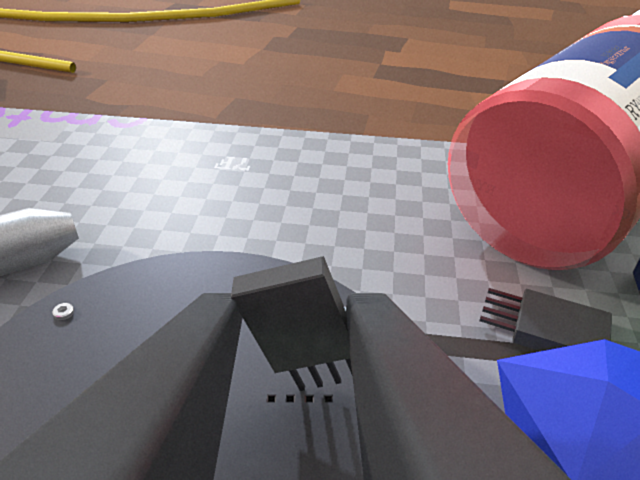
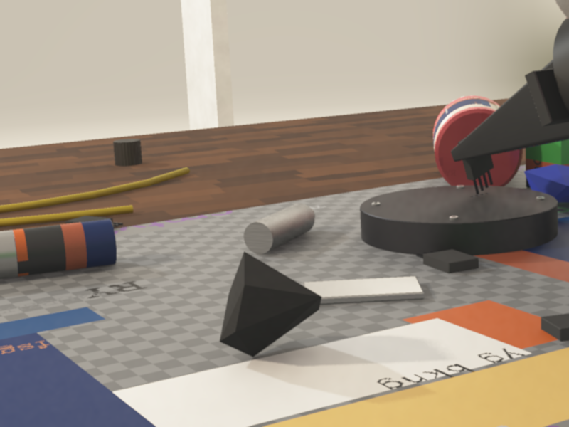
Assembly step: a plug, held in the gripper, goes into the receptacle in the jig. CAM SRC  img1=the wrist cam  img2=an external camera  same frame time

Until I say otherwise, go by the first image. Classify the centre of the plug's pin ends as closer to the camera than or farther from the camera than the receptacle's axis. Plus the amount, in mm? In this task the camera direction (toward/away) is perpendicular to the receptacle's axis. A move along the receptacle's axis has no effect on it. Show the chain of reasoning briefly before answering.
The first image: tip at (329, 383), receptacle at (299, 398)
The second image: tip at (484, 189), receptacle at (480, 194)
Let g be the gap along the axis, d the offset away from the first image's camera, and s the offset to the right in the first image
s ≈ 5.4 mm
In the first image it looks 2.6 mm out along the axis: 0.56 g + 0.83 d - 0.04 s = 2.6
In the second image it looks 2.9 mm out along the axis: 0.98 g + 0.13 d + 0.13 s = 2.9
Solving: g = 2.0 mm, d = 2.1 mm
Answer: farther, 2.1 mm
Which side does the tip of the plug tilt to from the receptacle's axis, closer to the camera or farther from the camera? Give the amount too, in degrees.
farther, 1°
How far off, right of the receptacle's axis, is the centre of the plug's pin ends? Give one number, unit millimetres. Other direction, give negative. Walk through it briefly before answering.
Tip at (329, 383), receptacle at (299, 398)
Gap along the axis ≈ 1.9 mm
Pushed straight in, it lands at (329, 389)
Its miss has a component of 29.0 px right
Scale that way ≈ 5.37 px/mm
Offset = 29.0 / 5.37 = 5.4 mm
Answer: 5.4
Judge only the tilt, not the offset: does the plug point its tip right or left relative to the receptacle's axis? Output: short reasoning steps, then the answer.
Tip at (329, 383)
20 mm back along its center line: (295, 313)
If it were straight, that would be at (333, 309)
The difference has a component of 37.5 px left
At about 6.13 px/mm, that's 37.5 / 6.13 = 6.1 mm
Its back end leans asin(6.1 / 20) = 18° that way, so its tip points right
Answer: right
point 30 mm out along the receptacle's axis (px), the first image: (299, 282)
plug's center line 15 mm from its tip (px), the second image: (477, 162)
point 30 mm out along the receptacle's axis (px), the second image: (478, 134)
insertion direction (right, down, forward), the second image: [0.05, 0.98, 0.19]
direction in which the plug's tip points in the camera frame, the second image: [0.29, 0.88, 0.37]
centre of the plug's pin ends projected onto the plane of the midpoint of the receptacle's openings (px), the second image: (484, 192)
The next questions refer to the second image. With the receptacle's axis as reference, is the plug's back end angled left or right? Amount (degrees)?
left, 12°
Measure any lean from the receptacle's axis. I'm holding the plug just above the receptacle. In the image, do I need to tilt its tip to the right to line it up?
No
